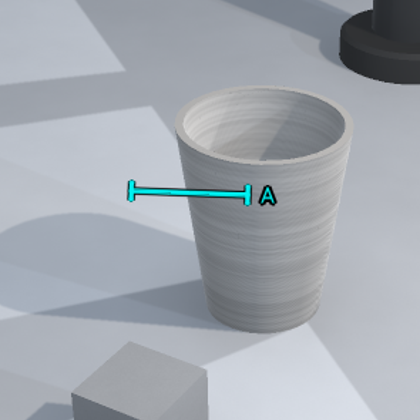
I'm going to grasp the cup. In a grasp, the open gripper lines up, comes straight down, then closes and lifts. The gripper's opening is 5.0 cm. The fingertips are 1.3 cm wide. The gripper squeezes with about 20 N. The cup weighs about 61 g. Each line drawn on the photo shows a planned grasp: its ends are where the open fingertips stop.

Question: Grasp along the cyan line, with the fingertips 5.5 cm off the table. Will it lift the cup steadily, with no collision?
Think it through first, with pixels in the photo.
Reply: Open fingertips: (131, 190) and (247, 194)
Way in: clear.
The fingers overlap it by 3.5 cm from their tips.
Width at the pads: 0.6 cm
Once gripped, the pads press on it about 5° from head-on.
Weight: about 61 g
Center of mass: (263, 219), 3.3 cm horizontally from the middle of where it's gripped
The pads can hold that.
Answer: Yes.
